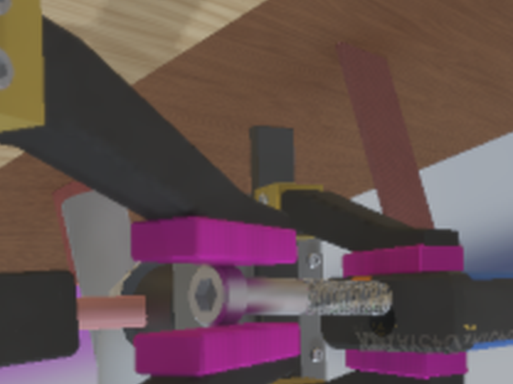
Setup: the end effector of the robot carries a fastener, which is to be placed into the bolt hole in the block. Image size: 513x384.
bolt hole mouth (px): (381, 318)
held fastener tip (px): (379, 298)
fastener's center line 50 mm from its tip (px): (212, 295)
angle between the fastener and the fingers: 21°

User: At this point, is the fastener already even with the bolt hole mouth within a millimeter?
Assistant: yes
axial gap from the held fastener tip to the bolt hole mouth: 1 mm
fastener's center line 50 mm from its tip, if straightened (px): (207, 306)
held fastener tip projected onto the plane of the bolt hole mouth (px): (381, 298)

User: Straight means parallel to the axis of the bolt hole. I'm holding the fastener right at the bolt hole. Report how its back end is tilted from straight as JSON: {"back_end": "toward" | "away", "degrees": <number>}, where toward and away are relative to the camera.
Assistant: {"back_end": "toward", "degrees": 2}

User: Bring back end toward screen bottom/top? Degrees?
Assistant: Toward screen bottom, 2°

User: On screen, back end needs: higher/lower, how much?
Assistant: Lower, 2°

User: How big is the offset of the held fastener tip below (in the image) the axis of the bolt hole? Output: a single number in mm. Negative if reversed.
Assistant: -5

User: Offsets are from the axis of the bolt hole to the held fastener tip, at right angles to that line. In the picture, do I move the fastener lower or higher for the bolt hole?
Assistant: Move it lower in the picture.
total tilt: 3°
